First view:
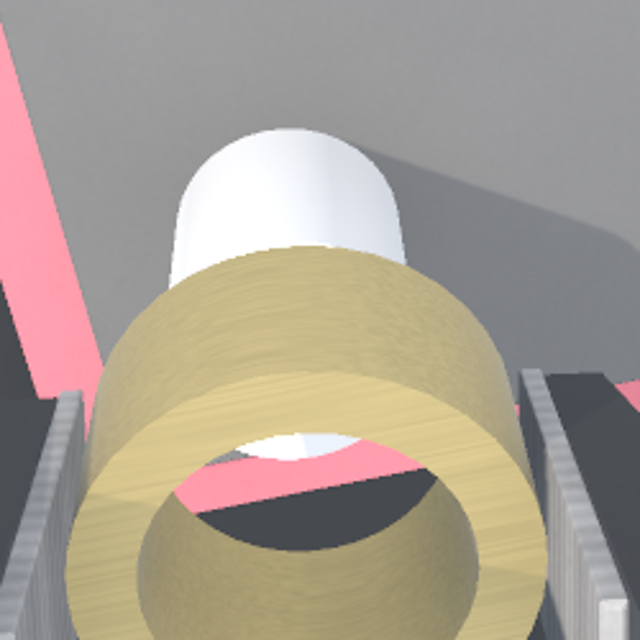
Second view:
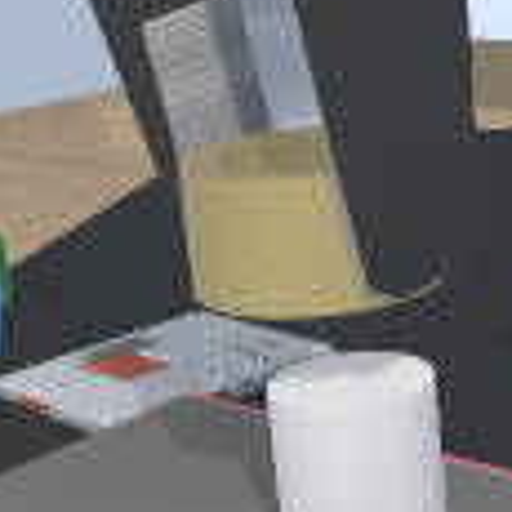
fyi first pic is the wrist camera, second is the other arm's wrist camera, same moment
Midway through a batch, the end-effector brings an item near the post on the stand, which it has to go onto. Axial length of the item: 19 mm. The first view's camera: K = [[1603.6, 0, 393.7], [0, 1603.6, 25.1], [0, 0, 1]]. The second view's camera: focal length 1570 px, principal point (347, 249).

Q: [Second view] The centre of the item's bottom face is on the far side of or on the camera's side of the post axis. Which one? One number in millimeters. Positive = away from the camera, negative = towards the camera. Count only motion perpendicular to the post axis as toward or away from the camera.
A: 0

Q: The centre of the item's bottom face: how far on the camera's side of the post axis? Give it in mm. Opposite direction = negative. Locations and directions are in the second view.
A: 0

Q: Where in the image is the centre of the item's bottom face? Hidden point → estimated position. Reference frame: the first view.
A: (304, 429)

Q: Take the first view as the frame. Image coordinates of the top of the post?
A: (290, 353)

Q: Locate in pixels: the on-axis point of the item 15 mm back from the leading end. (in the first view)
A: (308, 542)

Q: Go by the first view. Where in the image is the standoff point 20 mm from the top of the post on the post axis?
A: (293, 481)

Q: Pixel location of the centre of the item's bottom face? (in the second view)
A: (322, 279)

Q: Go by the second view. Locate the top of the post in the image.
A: (350, 379)

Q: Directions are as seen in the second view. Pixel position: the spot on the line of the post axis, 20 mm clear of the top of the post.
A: (336, 249)

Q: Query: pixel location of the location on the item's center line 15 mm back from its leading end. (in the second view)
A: (311, 177)

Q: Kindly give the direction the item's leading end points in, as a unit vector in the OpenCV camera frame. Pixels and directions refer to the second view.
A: [0.10, 0.96, 0.26]

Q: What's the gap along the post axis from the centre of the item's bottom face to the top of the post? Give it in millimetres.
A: 16 mm

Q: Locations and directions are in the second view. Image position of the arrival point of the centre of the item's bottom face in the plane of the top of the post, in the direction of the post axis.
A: (333, 382)

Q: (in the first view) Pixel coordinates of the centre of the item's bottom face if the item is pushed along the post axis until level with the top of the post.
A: (301, 331)
